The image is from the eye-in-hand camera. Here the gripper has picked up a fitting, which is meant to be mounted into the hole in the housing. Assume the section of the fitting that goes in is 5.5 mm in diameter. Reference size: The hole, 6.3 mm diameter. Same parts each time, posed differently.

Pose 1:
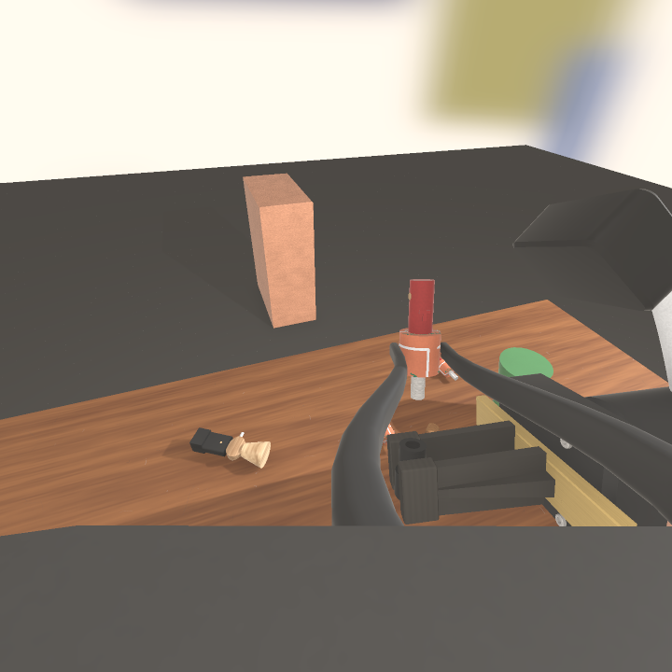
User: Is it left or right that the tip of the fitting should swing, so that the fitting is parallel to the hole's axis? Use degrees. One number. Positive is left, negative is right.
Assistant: 0

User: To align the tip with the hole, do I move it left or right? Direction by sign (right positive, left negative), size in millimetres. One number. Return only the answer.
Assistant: -1
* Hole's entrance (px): [412, 444]
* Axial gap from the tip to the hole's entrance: 22 mm

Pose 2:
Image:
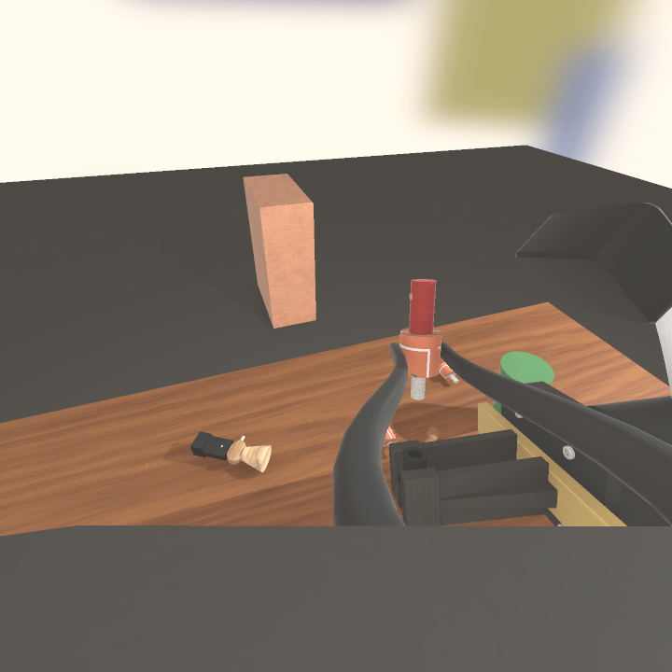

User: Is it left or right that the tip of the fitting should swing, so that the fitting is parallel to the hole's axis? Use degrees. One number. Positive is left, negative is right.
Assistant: 0

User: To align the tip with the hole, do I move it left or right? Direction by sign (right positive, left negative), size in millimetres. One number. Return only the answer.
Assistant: 0
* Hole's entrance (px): [415, 454]
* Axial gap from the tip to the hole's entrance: 26 mm

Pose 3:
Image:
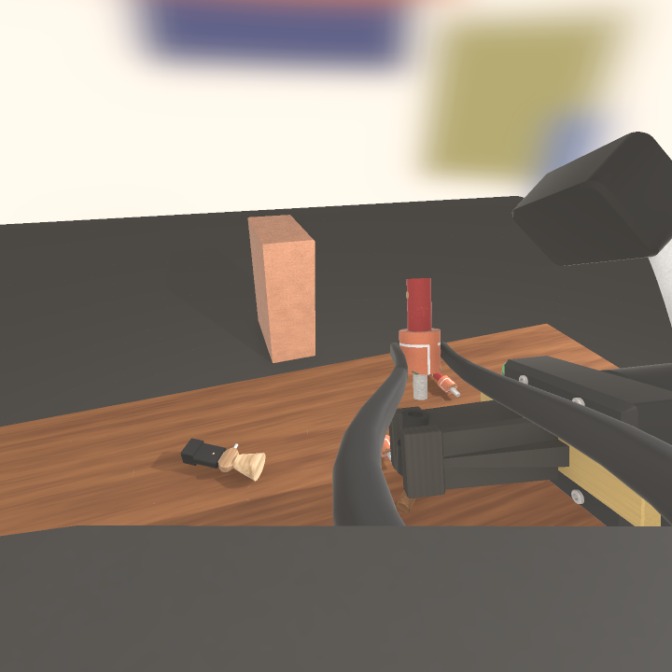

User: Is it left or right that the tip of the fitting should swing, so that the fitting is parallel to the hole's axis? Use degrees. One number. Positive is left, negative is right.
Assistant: 2

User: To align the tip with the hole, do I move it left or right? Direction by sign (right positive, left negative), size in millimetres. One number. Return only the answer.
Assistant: -2
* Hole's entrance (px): [415, 414]
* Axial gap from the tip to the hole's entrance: 7 mm

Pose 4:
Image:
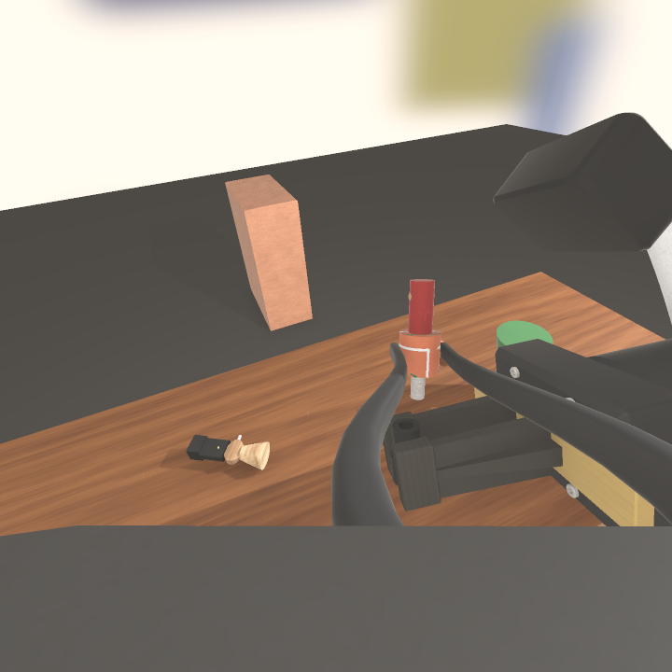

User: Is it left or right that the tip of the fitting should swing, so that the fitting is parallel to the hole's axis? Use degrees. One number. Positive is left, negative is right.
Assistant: -5

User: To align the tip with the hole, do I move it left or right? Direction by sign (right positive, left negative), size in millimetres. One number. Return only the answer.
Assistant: -5
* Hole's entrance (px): [406, 425]
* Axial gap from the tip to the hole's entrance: 8 mm
